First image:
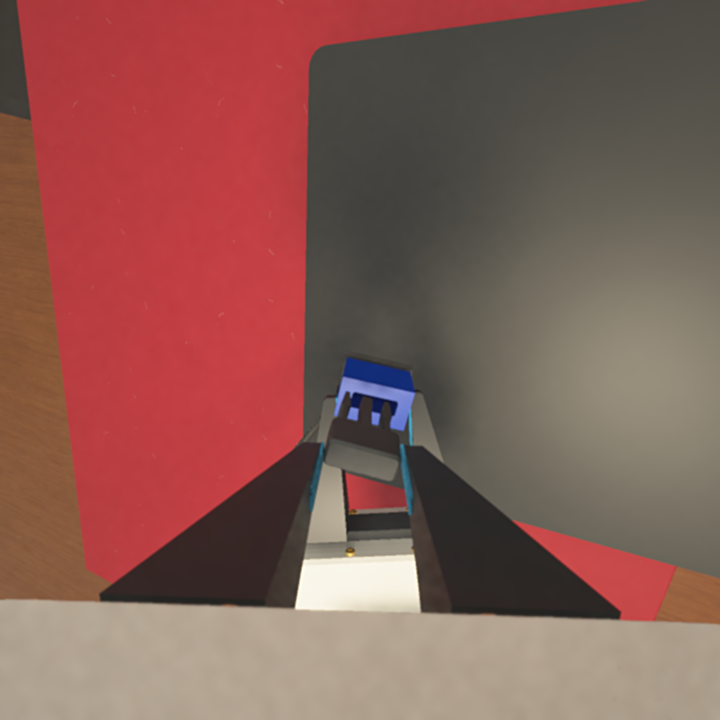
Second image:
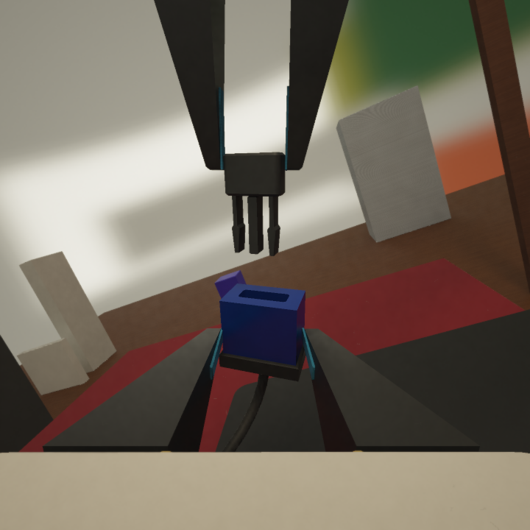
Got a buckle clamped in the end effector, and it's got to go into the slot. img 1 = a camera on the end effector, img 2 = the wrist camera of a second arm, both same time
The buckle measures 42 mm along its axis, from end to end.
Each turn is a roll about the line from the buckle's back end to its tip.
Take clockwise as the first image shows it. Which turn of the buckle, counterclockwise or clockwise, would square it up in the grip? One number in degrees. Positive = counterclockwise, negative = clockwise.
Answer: 15

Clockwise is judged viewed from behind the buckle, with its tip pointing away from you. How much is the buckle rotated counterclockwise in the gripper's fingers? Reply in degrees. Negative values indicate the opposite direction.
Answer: -15
